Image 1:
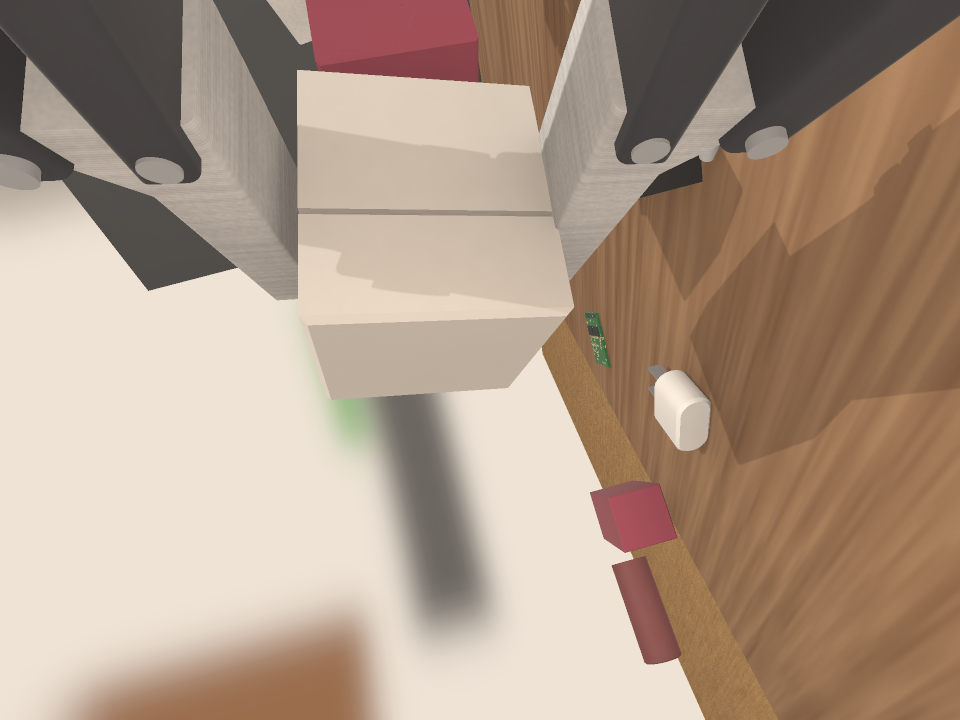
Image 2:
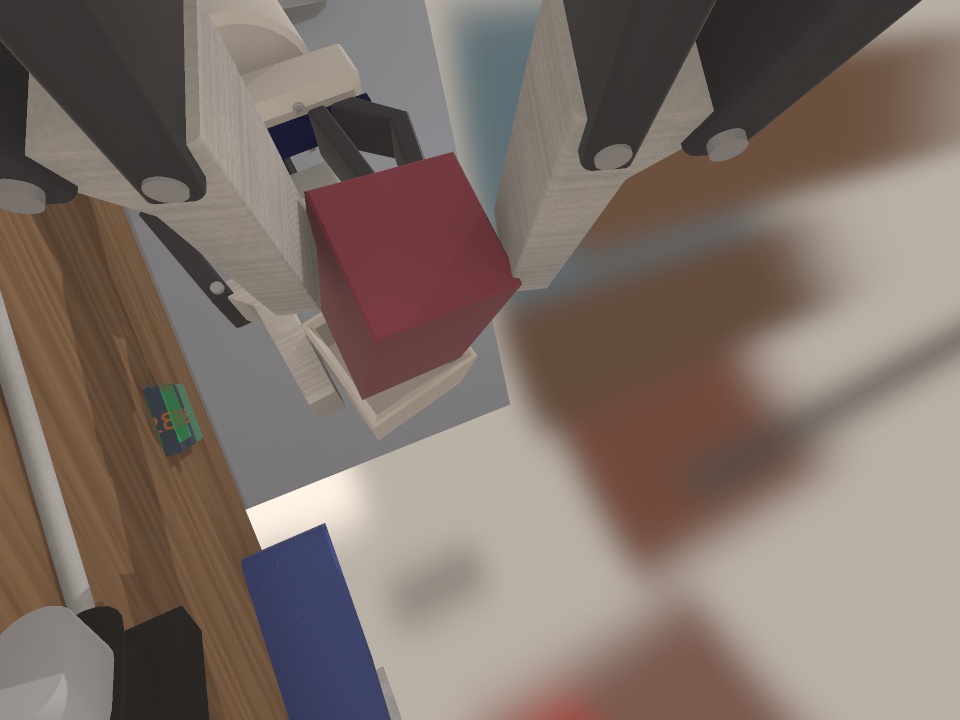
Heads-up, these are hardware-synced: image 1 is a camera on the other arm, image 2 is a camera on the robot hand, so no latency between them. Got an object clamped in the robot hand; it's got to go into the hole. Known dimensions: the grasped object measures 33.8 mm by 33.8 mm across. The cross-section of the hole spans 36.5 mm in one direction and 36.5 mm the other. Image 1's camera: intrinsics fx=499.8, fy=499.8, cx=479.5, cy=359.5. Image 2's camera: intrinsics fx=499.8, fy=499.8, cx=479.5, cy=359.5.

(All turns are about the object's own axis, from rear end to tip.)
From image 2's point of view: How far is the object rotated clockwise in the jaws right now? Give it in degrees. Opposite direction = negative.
-19
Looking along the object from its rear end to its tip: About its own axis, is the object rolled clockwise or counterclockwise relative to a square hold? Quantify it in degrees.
Counterclockwise, 19°
